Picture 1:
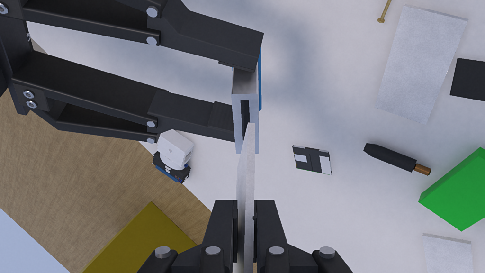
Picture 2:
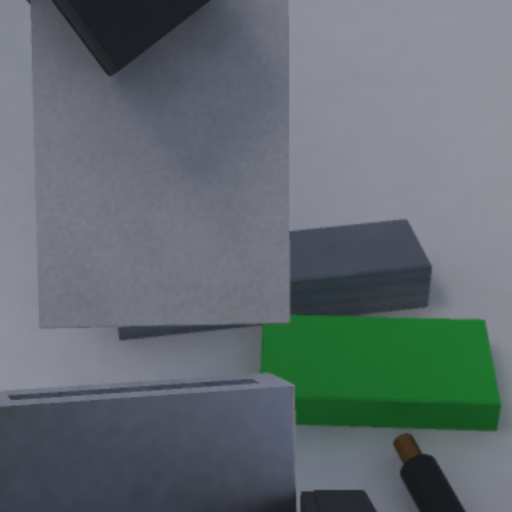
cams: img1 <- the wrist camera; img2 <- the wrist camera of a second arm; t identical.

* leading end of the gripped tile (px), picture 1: [245, 146]
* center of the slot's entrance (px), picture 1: [246, 126]
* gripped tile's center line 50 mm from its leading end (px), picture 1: [242, 245]
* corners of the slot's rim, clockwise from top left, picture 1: [240, 100], [248, 100], [251, 149], [243, 149]
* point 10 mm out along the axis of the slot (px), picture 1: [245, 142]
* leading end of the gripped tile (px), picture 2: [164, 324]
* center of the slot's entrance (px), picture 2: [135, 389]
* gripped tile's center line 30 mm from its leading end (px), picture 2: [160, 104]
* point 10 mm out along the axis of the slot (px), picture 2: [133, 317]
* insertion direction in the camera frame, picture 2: [0.03, 0.99, 0.12]
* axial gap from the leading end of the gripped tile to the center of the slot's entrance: 9 mm
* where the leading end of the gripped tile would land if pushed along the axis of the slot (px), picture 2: [166, 387]
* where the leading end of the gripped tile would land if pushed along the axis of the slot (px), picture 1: [246, 132]
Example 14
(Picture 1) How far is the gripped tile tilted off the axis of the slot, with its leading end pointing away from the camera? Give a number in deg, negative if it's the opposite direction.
-1
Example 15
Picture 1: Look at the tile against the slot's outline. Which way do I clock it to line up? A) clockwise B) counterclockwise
B
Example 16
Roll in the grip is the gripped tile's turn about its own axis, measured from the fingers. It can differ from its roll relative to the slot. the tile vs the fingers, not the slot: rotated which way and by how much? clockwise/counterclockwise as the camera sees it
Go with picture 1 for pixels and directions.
clockwise, 9°
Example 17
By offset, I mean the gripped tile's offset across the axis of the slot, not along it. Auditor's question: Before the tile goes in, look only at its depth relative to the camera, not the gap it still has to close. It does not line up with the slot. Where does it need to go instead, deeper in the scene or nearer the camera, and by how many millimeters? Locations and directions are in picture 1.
Nearer the camera, 4 mm
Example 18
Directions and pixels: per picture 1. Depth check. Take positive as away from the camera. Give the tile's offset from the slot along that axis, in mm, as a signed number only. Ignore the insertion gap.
+4
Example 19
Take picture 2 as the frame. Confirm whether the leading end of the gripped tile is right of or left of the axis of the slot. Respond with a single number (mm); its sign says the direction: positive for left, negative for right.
-4
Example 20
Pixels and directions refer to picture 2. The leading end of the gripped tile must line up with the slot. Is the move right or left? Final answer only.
left
